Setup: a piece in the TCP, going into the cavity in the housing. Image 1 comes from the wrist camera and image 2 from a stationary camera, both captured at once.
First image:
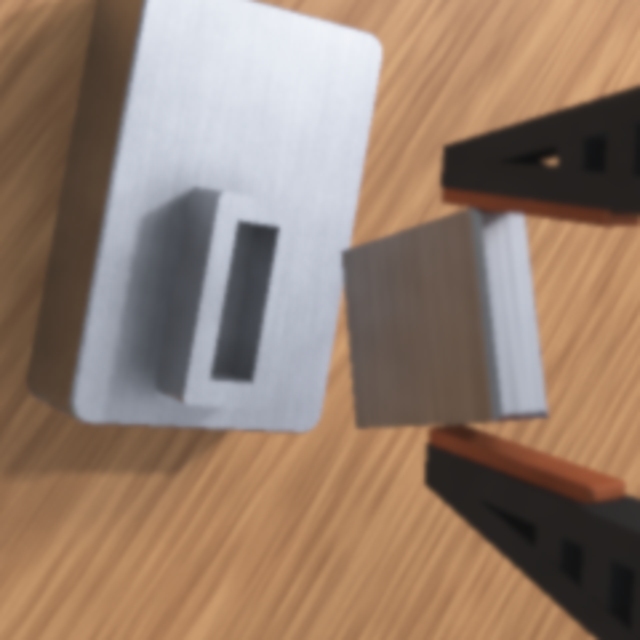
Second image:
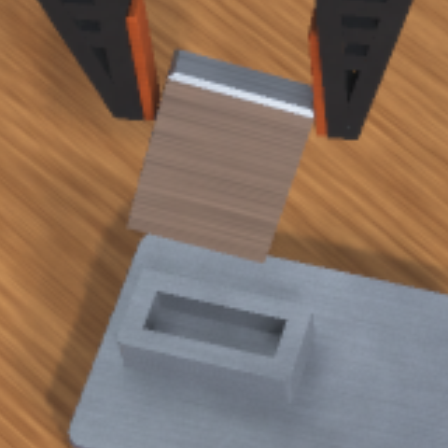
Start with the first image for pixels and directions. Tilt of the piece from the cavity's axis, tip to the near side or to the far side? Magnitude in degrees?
17° to the far side
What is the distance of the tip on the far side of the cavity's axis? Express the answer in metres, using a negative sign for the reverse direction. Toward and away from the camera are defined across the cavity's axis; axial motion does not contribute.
0.0001
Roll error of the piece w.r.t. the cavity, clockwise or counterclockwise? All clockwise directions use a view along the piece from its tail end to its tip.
Counterclockwise
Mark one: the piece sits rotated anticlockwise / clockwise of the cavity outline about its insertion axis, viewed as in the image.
anticlockwise
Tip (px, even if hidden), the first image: [369, 338]
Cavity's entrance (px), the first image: [245, 302]
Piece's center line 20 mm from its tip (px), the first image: [445, 323]
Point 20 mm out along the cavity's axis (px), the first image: [328, 326]
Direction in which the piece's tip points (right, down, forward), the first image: [-0.39, 0.23, 0.89]
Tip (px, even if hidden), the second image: [197, 234]
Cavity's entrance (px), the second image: [214, 324]
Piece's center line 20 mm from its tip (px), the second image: [224, 146]
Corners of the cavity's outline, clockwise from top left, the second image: [156, 290], [287, 319], [274, 358], [142, 328]
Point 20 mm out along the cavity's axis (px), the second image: [203, 261]
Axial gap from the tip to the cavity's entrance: 0.0284 m
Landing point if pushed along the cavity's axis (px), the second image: [214, 324]
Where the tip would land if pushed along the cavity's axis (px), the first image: [245, 302]
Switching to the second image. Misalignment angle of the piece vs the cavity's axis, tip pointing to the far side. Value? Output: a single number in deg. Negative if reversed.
-7
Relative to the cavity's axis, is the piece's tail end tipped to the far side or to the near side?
Far side
